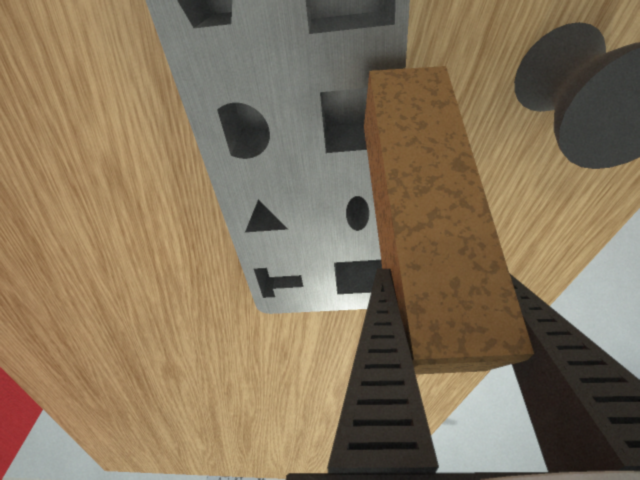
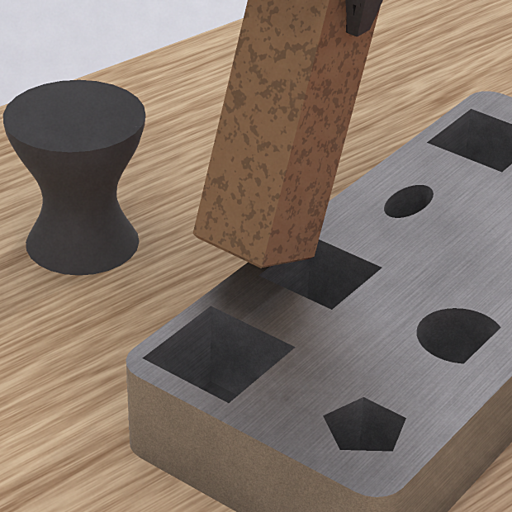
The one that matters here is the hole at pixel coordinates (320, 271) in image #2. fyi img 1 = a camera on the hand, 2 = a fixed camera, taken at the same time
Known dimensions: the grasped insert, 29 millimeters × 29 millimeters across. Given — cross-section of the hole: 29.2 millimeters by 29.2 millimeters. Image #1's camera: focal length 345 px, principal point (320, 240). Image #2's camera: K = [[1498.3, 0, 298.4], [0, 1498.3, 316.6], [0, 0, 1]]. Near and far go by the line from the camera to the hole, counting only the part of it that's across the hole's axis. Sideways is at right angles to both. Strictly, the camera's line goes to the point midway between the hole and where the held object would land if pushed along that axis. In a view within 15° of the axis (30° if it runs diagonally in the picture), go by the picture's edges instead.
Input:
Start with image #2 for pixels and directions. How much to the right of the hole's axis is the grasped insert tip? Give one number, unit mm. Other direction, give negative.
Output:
-22
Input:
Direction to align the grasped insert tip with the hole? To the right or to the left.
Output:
Right
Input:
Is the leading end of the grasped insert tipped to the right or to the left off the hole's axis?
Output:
Left
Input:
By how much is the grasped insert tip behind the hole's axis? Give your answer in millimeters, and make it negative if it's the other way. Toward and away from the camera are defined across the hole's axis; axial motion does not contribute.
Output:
1
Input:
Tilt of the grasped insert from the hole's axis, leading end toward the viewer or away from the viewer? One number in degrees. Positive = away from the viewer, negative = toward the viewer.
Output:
-18
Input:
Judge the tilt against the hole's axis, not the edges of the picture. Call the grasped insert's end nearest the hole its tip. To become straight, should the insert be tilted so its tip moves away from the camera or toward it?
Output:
It should be tilted so its tip moves away from the camera.
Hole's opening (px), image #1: (354, 121)
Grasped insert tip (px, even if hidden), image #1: (400, 97)
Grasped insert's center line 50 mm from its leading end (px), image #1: (421, 197)
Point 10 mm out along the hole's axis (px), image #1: (356, 131)
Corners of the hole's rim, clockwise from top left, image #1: (319, 92), (387, 85), (385, 148), (325, 153)
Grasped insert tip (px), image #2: (253, 248)
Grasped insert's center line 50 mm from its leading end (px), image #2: (289, 101)
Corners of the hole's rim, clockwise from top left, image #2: (258, 275), (310, 235), (382, 267), (331, 309)
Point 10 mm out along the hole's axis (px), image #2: (322, 246)
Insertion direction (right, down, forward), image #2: [-0.04, 0.79, 0.62]
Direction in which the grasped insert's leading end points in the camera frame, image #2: [-0.24, 0.91, 0.33]
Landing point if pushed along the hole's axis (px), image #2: (252, 266)
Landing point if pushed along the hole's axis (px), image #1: (398, 91)
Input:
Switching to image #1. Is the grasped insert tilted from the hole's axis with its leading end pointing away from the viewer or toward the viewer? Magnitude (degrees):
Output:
Toward, 21°
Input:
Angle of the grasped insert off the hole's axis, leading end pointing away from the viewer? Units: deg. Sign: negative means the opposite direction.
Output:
-21
